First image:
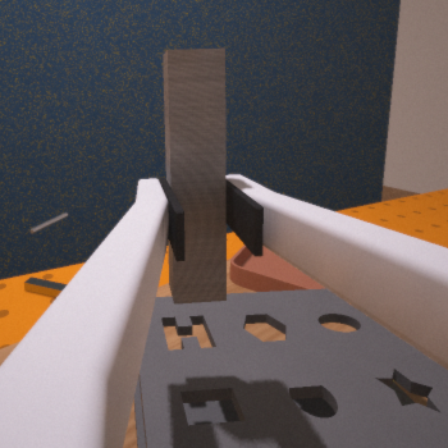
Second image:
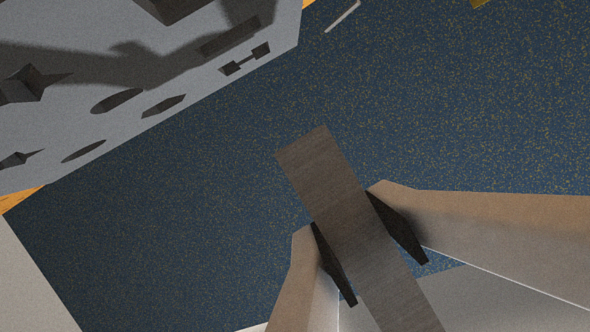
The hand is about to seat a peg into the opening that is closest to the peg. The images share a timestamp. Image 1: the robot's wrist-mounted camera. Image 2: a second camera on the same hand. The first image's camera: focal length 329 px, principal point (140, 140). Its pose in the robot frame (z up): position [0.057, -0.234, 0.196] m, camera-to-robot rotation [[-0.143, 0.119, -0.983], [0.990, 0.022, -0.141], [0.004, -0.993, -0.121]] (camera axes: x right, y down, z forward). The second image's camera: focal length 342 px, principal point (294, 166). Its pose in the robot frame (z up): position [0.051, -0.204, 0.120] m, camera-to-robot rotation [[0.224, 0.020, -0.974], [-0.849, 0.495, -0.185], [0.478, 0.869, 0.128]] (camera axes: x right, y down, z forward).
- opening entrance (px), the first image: (211, 405)
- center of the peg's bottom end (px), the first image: (196, 292)
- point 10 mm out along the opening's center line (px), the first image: (212, 379)
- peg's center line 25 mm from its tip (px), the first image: (195, 226)
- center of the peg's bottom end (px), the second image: (298, 139)
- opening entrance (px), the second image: (229, 37)
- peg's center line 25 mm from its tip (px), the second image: (337, 204)
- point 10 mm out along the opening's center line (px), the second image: (247, 70)
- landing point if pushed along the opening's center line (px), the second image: (244, 40)
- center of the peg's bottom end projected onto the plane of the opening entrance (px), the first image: (194, 380)
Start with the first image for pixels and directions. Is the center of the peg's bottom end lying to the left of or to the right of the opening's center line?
left
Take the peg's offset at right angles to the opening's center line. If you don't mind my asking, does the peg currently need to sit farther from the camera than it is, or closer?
closer
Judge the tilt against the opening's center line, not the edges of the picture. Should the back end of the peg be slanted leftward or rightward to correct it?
It should be slanted rightward.
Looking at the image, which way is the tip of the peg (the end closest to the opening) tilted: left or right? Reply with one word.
right
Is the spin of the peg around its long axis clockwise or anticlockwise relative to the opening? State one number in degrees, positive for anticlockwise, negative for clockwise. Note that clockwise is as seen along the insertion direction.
-2
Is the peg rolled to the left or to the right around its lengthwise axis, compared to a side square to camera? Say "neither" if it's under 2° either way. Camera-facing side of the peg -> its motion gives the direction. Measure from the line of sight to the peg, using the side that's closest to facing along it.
right
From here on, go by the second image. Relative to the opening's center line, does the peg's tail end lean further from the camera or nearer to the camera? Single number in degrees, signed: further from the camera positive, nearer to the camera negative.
0
